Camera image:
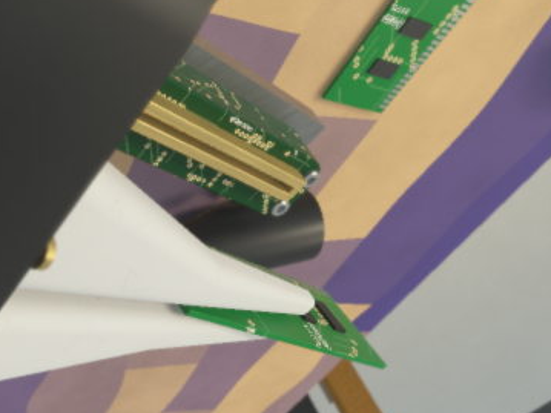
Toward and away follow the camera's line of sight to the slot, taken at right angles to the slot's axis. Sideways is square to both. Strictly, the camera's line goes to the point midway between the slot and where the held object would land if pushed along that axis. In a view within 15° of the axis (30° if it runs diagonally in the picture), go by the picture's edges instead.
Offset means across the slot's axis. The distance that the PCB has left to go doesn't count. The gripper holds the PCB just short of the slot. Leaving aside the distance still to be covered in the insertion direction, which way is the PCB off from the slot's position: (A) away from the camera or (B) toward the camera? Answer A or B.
A

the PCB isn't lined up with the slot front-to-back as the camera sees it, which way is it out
back, away from the camera

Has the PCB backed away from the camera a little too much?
Yes

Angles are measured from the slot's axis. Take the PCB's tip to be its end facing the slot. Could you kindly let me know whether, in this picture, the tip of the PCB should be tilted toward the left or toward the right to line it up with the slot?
The tip should be tilted toward the right.

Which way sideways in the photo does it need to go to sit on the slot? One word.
right

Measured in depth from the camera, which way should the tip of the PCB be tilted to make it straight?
Toward the camera

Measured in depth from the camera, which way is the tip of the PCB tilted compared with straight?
Away from the camera
